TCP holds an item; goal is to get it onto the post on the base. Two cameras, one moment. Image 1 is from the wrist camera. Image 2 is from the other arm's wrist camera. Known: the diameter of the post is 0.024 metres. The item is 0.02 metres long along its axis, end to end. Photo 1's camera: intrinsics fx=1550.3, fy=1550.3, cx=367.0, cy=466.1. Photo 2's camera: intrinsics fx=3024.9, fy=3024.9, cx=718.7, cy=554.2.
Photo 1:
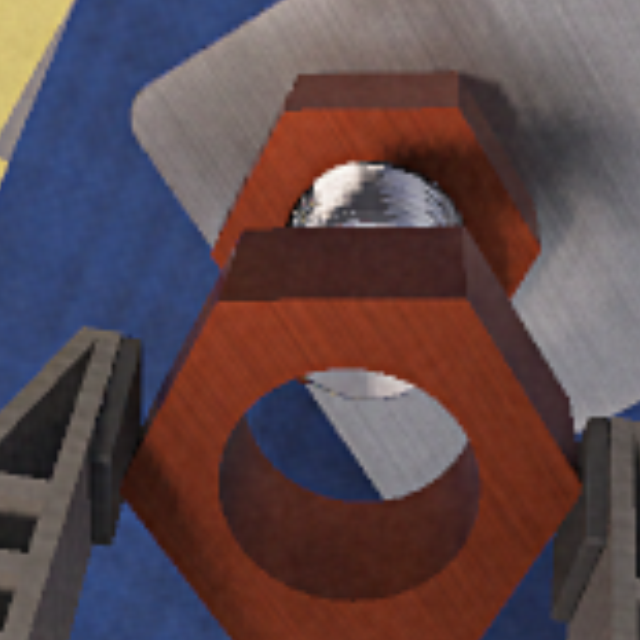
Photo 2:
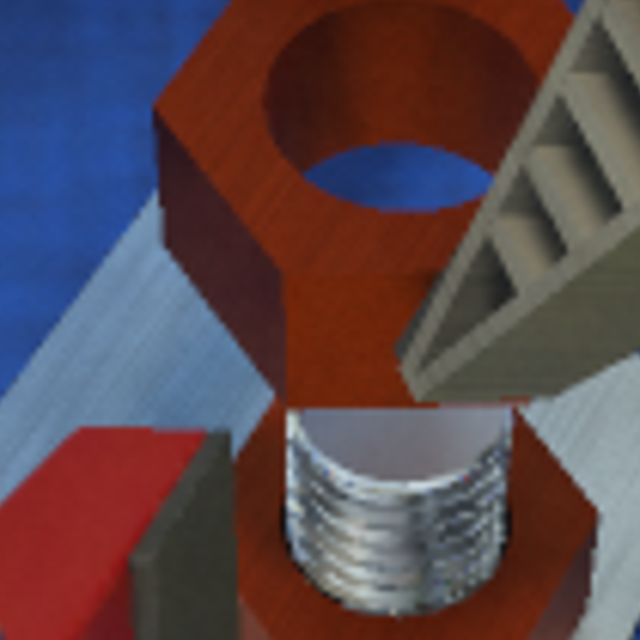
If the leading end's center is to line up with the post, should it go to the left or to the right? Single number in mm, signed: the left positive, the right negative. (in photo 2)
0

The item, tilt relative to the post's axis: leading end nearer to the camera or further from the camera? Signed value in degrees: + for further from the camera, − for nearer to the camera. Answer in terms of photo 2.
0
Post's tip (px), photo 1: (367, 316)
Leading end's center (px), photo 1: (359, 399)
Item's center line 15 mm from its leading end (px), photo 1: (352, 463)
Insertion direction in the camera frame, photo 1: [0.05, -0.46, 0.89]
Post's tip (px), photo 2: (400, 394)
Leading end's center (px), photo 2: (399, 244)
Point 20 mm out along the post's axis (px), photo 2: (403, 274)
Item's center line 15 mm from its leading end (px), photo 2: (402, 141)
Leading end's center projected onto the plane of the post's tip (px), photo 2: (395, 393)
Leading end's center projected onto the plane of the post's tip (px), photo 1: (370, 314)
